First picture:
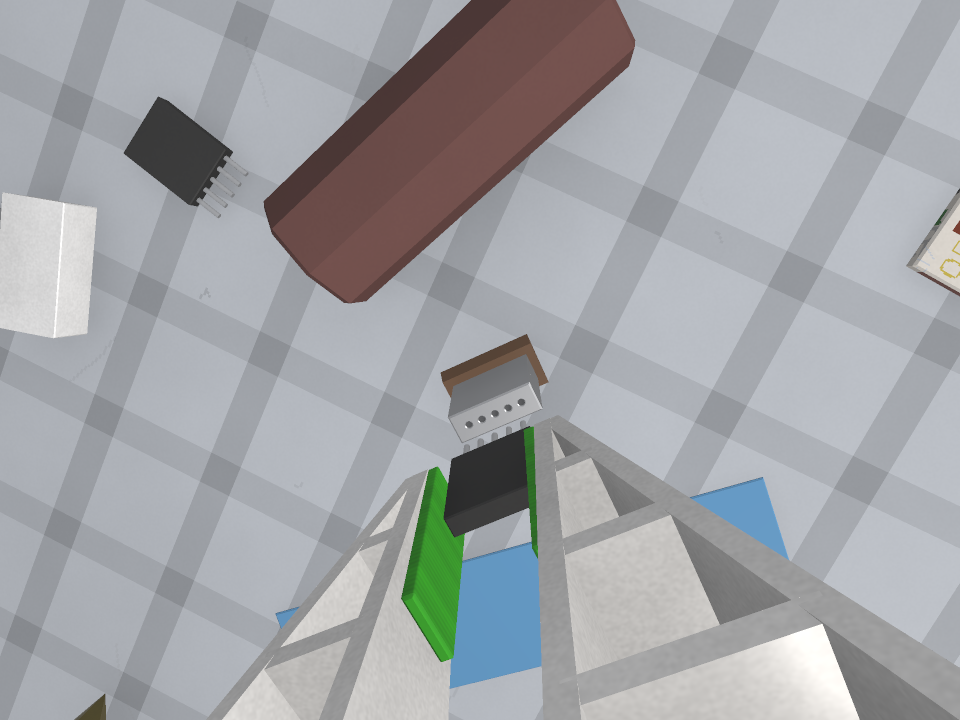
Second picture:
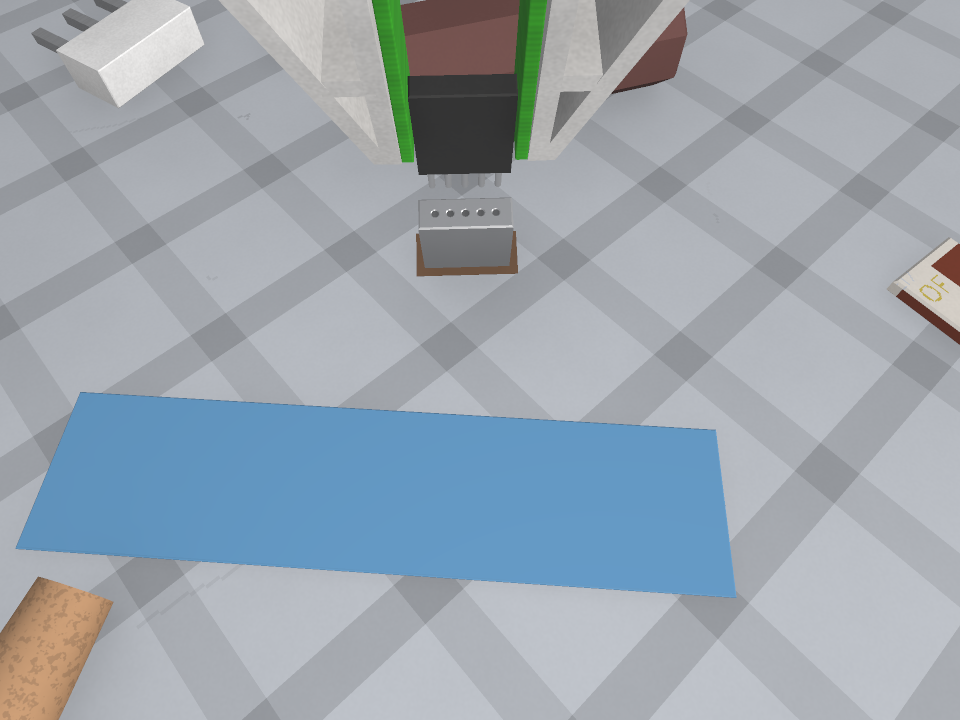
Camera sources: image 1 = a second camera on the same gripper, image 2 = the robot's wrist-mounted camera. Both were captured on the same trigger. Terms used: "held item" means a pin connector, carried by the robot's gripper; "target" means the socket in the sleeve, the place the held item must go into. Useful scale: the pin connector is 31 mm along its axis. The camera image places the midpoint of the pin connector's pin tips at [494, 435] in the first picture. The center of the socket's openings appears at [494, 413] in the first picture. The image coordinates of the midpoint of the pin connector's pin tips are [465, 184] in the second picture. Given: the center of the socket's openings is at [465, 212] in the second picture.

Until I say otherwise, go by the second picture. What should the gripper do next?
It's lined up and straight, so push it straight in.

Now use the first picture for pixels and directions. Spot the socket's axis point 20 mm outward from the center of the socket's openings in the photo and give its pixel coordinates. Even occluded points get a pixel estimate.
[494, 452]

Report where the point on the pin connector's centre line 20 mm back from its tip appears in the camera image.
[494, 479]

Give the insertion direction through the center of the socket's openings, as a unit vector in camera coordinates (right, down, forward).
[0.03, -0.33, 0.94]

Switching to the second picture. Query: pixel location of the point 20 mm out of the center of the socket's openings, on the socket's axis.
[464, 162]

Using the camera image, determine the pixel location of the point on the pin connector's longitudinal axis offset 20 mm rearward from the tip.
[463, 126]

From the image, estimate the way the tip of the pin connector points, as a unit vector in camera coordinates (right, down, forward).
[-0.01, 0.29, 0.96]

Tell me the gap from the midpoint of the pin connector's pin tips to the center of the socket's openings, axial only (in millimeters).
12

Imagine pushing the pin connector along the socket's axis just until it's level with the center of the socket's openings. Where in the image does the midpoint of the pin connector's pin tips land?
[465, 212]

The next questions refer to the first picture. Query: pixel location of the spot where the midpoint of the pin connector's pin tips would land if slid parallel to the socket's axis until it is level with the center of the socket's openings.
[495, 413]
